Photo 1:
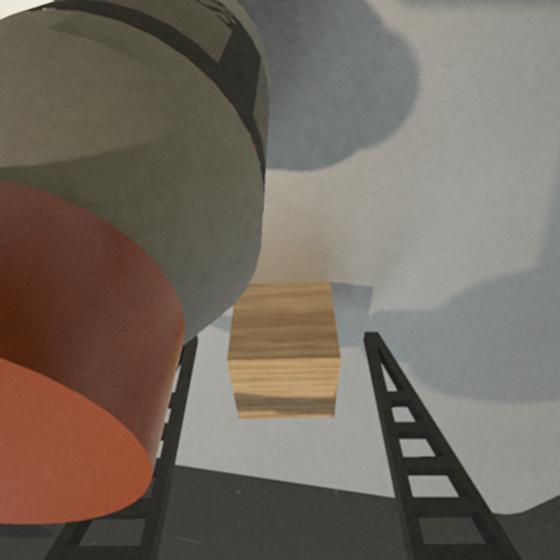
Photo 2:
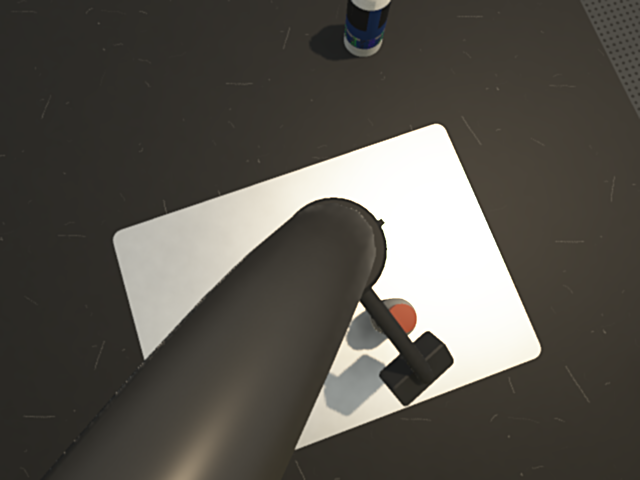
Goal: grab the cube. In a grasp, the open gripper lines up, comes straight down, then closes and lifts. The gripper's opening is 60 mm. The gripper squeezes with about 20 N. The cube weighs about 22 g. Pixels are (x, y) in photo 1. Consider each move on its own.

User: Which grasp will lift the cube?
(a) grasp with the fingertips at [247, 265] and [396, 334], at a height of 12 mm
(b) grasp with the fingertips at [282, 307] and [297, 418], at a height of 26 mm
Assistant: (b)

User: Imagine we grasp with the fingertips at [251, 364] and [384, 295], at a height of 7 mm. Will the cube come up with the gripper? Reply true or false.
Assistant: false

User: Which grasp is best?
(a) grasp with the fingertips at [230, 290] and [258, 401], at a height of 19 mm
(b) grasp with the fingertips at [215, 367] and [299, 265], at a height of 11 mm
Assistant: (a)

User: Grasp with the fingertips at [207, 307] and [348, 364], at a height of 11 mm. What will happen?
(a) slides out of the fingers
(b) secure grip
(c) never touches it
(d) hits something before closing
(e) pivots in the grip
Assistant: b

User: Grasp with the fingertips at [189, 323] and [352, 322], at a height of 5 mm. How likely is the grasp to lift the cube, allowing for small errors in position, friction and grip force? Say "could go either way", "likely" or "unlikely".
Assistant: likely

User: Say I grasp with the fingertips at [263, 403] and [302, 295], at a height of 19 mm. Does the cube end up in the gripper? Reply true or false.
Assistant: true
